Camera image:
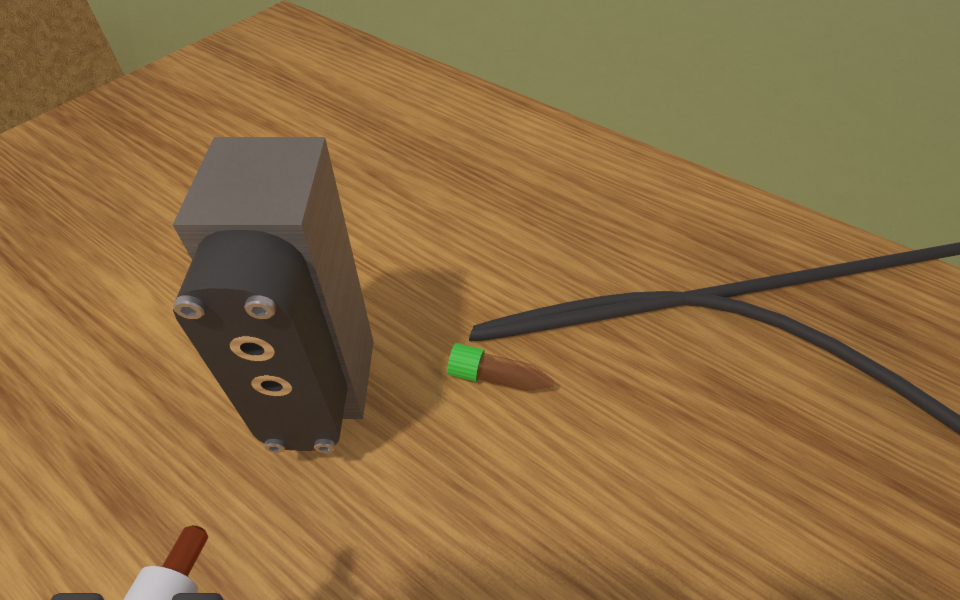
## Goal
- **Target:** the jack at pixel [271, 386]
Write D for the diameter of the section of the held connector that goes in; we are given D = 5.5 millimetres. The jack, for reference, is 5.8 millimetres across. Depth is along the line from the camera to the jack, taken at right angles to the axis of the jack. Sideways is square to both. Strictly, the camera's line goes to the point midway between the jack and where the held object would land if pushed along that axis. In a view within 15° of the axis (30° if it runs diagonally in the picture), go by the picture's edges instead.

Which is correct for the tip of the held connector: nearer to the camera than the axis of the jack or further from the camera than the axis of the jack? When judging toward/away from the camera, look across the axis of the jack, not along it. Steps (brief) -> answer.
Leading end at (197, 530), jack at (271, 386)
Gap along the axis ≈ 40.4 mm
Pushed straight in, it lands at (244, 370)
Its miss has a component of 9.9 px nearer to the camera
Scale that way ≈ 1.9 px/mm
Offset = 9.9 / 1.9 = 5.2 mm
=> nearer

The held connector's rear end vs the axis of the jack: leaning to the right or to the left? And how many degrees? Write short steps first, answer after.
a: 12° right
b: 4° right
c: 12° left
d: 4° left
Leading end at (197, 530)
10 mm back along its center line: (172, 575)
If it were straight, that would be at (183, 580)
The difference has a component of 11.4 px to the left
At about 5.33 px/mm, that's 11.4 / 5.33 = 2.1 mm
Its rear end leans asin(2.1 / 10) = 12° that way, so its leading end points to the right
=> c

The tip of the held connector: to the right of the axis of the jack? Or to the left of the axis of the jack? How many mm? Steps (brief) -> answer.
Leading end at (197, 530), jack at (271, 386)
Gap along the axis ≈ 40.4 mm
Pushed straight in, it lands at (244, 370)
Its miss has a component of 30.4 px to the left
Scale that way ≈ 3.99 px/mm
Offset = 30.4 / 3.99 = 7.6 mm
=> left, 7.6 mm
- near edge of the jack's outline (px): (273, 380)
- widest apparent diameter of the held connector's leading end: 18 px
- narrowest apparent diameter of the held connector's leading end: 8 px
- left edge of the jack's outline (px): (260, 383)
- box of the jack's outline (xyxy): [260, 380, 282, 391]
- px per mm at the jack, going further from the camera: 1.8
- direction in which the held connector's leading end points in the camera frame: [0.15, -0.63, 0.77]
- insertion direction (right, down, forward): [0.00, -0.78, 0.63]
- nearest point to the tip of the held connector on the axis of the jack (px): (232, 541)
